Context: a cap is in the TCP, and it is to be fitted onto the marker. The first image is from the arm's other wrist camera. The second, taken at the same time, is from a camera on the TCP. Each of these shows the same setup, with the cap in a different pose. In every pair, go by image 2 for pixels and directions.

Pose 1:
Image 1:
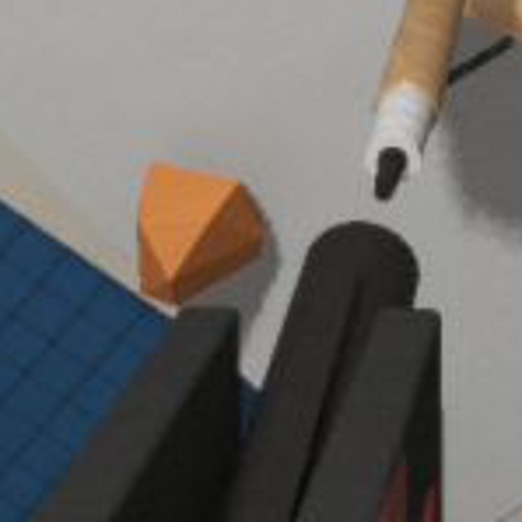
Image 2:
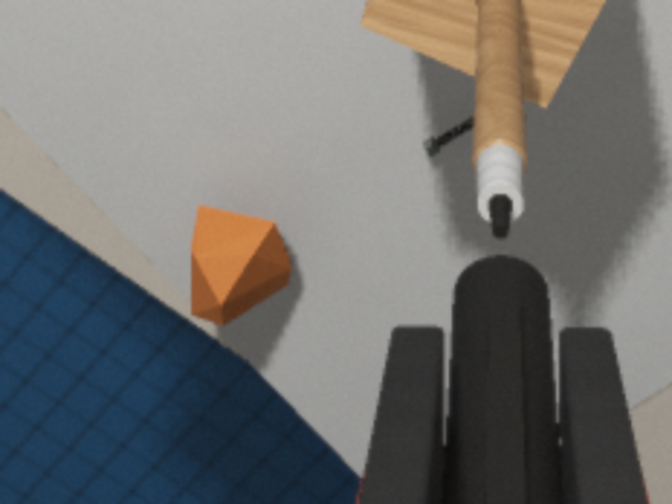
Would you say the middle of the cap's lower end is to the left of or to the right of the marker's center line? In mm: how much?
0 mm
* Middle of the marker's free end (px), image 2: [500, 232]
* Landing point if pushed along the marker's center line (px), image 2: [500, 232]

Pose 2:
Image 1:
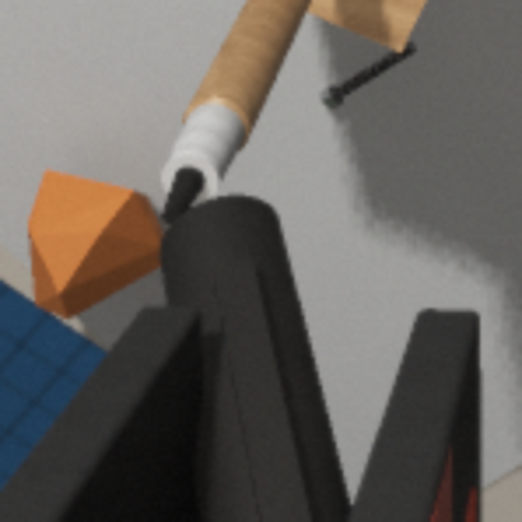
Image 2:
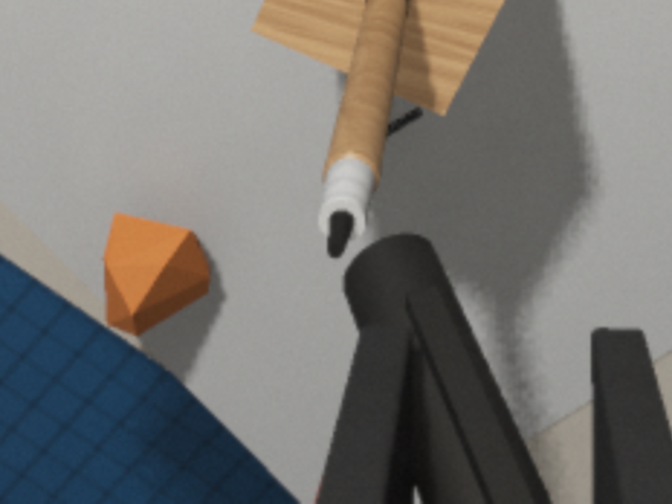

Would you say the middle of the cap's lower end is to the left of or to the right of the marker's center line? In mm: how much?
Right, 7 mm
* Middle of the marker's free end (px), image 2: [335, 251]
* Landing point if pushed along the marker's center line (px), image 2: [394, 229]

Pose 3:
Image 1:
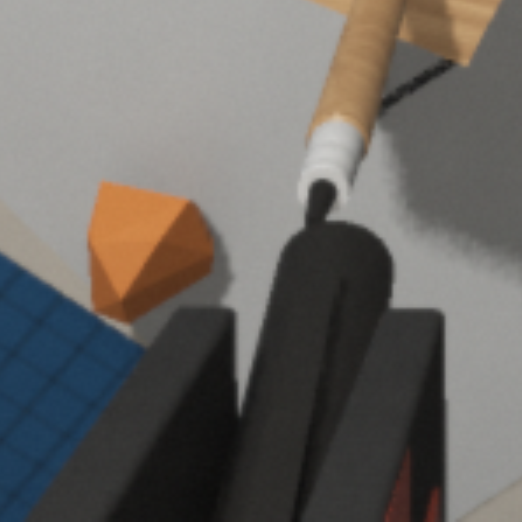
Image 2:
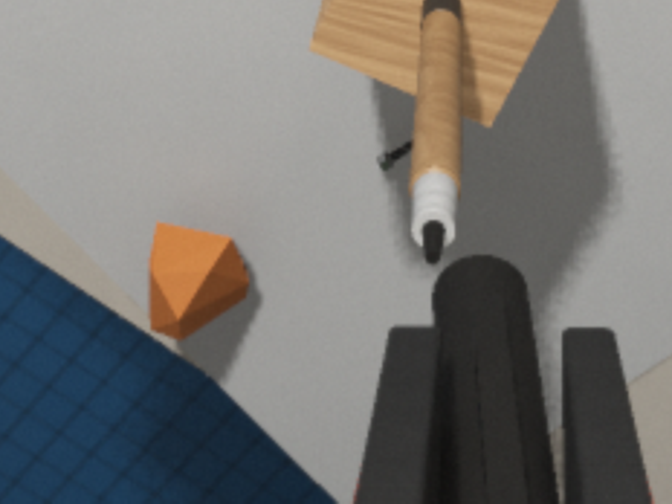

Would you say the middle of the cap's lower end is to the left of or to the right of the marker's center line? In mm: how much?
Right, 6 mm
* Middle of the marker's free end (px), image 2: [432, 258]
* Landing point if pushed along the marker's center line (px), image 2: [477, 206]
